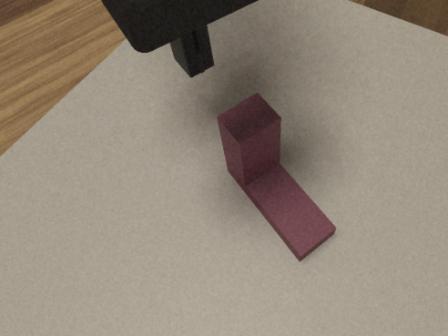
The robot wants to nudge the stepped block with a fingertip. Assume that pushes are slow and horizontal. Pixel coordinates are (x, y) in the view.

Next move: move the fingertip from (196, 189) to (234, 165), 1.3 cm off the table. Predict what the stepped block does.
It slides, and turns clockwise by about 15° (seen from above).
